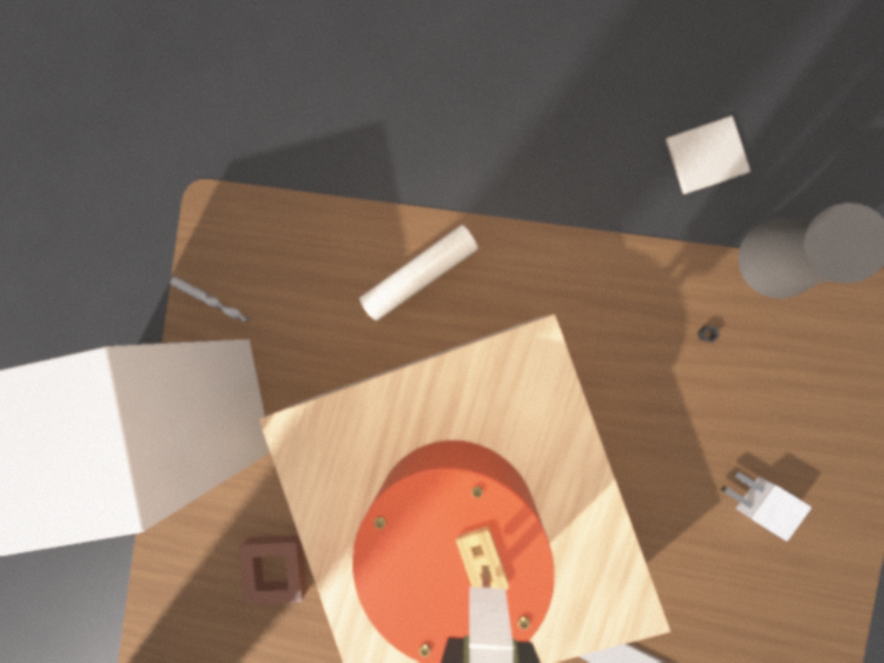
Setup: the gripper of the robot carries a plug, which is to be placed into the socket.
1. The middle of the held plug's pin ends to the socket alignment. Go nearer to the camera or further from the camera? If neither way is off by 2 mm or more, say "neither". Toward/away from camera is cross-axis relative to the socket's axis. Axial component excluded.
Nearer
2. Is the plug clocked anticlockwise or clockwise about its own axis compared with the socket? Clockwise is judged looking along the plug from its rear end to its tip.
Clockwise
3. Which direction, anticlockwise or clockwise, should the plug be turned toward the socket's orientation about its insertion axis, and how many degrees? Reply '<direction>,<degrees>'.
anticlockwise,19
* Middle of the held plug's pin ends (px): (485, 583)
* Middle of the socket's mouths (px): (482, 564)
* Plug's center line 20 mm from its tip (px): (488, 624)
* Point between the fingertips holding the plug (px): (489, 652)
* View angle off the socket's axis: 35°
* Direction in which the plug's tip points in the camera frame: [0.08, -0.01, 1.00]
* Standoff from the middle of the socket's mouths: 5.1 mm
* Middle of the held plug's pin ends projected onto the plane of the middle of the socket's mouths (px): (485, 574)
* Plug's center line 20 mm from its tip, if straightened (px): (488, 624)
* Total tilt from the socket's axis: 0°
